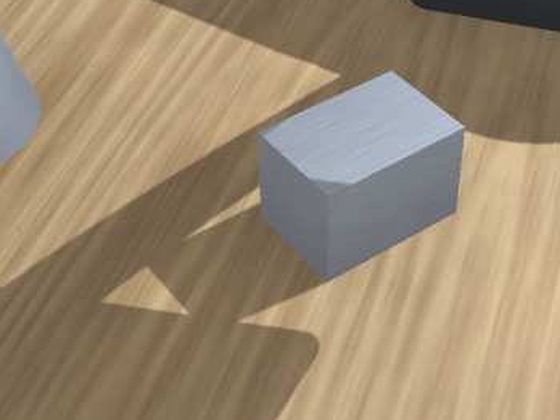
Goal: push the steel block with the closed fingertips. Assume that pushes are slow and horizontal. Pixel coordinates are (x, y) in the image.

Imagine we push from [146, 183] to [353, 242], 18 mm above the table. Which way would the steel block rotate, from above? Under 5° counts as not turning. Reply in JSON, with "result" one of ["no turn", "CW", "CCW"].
{"result": "CCW"}
